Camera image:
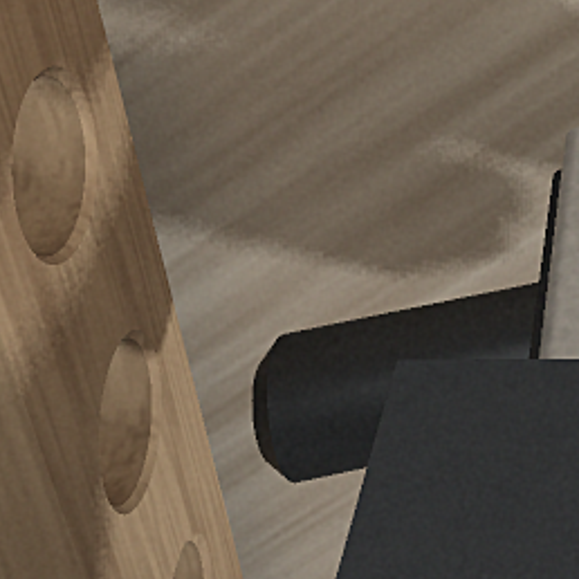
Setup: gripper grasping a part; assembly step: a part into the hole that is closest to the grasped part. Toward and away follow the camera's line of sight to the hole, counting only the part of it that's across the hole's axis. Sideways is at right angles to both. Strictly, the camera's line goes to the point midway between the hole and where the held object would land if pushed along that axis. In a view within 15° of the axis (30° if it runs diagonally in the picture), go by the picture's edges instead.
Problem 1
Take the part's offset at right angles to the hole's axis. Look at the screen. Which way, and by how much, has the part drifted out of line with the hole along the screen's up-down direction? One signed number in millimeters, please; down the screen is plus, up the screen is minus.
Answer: +0.6 mm

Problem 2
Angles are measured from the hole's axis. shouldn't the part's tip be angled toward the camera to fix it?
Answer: yes

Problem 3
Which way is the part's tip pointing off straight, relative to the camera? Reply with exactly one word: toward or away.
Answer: away

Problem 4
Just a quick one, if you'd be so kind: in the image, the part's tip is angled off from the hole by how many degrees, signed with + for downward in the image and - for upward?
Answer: +5°

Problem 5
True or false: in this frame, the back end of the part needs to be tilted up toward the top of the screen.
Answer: False

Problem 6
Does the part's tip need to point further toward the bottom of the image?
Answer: No
